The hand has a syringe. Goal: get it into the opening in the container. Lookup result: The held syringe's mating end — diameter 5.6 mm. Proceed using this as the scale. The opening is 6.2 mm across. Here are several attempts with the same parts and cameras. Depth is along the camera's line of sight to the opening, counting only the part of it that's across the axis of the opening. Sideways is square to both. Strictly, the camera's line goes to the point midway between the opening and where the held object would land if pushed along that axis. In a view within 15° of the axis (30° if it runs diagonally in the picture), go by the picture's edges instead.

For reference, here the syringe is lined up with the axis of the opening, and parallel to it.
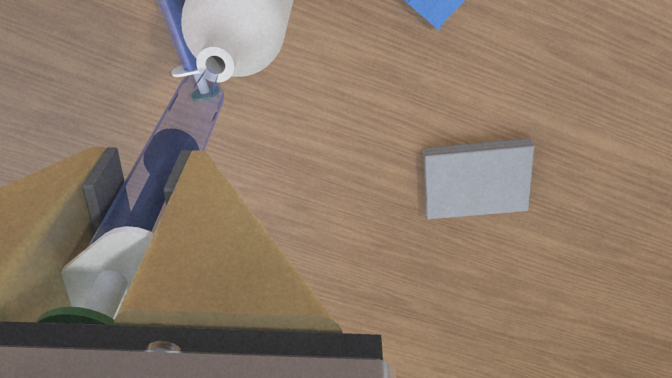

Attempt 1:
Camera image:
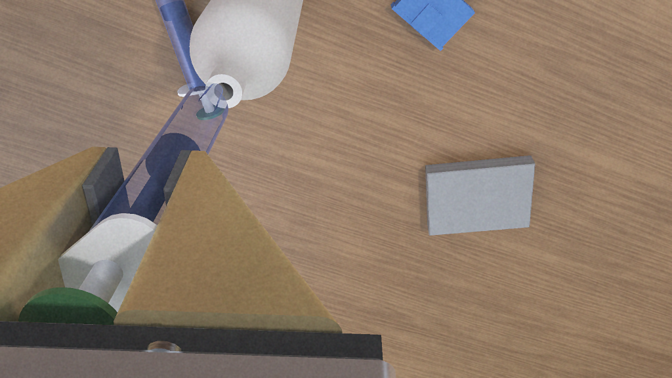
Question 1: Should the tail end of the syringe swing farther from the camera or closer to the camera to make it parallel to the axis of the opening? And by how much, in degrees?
3° farther
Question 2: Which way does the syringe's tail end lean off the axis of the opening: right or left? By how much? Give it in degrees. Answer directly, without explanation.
3° left
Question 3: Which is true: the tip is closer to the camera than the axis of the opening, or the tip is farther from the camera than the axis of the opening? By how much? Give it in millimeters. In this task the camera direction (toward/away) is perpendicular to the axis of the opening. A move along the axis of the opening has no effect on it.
2.9 mm closer
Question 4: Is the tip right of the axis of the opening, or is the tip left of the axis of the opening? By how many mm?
2.4 mm left
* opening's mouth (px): (223, 91)
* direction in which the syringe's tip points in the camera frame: [0.03, -0.50, 0.86]

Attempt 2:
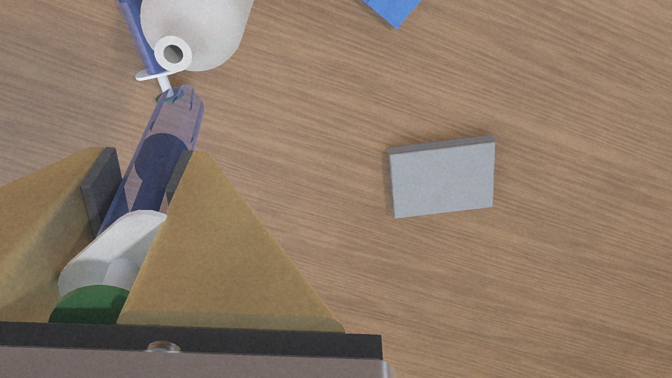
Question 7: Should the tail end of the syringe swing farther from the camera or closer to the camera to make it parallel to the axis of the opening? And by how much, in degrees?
4° farther
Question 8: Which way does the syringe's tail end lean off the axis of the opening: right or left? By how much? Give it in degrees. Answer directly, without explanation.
2° right
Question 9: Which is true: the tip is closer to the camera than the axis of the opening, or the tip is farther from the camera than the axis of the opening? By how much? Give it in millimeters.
3.1 mm farther
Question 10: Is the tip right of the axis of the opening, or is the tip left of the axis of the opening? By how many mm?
8.7 mm right
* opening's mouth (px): (173, 54)
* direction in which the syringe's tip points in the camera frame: [-0.10, -0.50, 0.86]

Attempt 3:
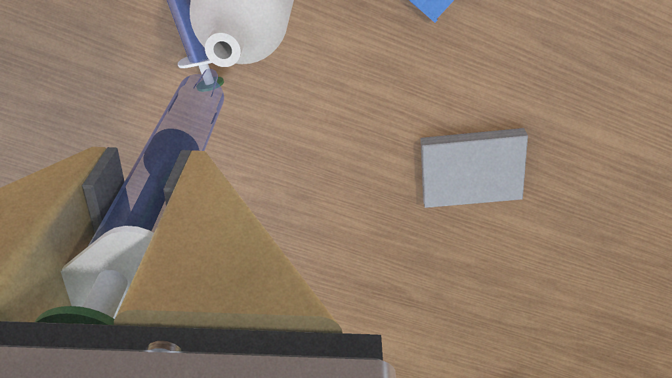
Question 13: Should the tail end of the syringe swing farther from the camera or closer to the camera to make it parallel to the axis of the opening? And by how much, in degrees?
0°
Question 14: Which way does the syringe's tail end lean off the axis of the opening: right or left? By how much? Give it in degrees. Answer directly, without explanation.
0°
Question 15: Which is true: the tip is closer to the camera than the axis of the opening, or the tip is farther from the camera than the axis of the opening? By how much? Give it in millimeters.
0.0 mm
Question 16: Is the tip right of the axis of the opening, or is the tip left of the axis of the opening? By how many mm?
0.0 mm
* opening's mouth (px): (222, 50)
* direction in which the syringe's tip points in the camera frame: [0.01, -0.57, 0.82]

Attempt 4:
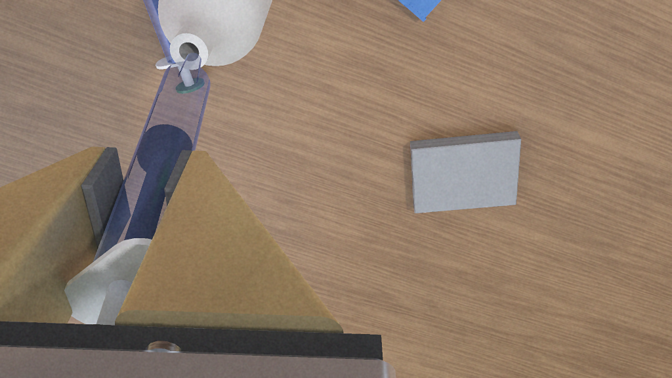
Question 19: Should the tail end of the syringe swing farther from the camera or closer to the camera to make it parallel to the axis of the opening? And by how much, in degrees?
2° closer
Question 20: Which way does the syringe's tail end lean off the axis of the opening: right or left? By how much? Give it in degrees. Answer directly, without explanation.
6° right
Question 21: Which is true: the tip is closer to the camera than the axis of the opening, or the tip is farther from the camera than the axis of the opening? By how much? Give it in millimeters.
2.9 mm closer
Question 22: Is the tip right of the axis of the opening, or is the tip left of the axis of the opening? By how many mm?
2.3 mm right
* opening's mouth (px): (189, 51)
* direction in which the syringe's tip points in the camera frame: [-0.05, -0.63, 0.77]

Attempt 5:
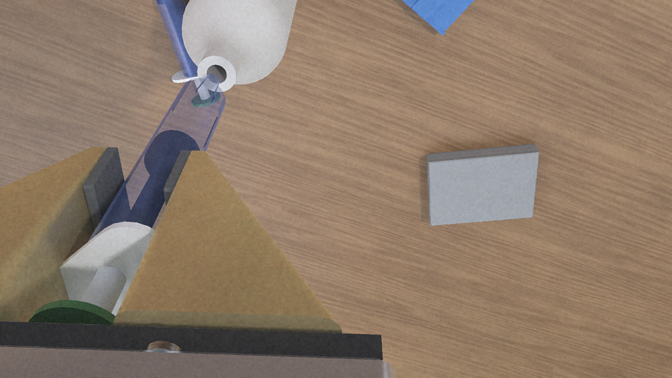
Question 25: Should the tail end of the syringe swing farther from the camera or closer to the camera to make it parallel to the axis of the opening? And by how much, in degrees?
1° farther
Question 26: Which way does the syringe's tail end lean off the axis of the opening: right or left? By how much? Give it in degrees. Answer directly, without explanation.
1° left
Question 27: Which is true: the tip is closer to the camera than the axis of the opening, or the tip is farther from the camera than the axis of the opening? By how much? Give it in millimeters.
1.4 mm farther
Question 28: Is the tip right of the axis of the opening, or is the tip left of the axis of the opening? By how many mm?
0.4 mm left
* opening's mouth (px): (216, 74)
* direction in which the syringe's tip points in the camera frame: [0.02, -0.55, 0.84]

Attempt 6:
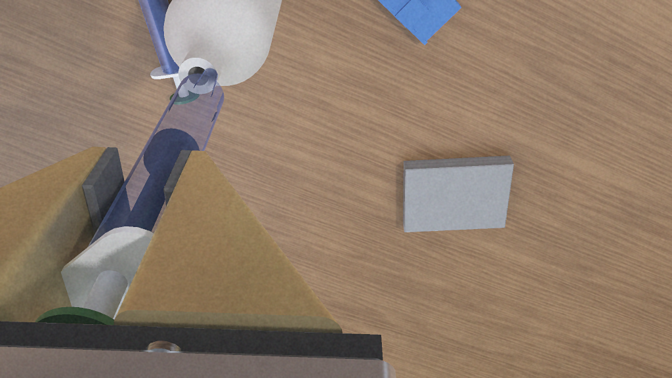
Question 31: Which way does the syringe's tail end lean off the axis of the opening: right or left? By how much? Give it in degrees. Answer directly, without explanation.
1° left
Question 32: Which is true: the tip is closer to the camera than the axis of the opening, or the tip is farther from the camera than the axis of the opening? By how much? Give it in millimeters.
2.3 mm closer
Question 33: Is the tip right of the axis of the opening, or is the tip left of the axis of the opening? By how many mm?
3.2 mm right
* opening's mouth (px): (198, 76)
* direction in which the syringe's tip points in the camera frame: [0.01, -0.57, 0.82]

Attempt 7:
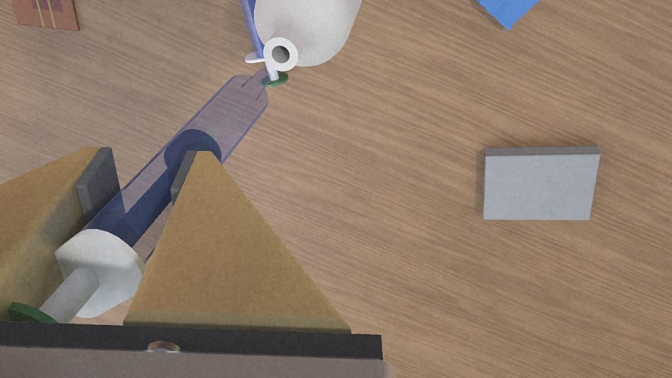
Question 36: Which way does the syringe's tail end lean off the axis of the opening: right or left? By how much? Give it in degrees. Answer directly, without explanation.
5° left
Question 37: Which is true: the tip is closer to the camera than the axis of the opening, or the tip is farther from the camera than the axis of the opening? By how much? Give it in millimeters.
1.9 mm closer
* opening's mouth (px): (280, 54)
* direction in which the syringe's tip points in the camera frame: [0.25, -0.56, 0.79]
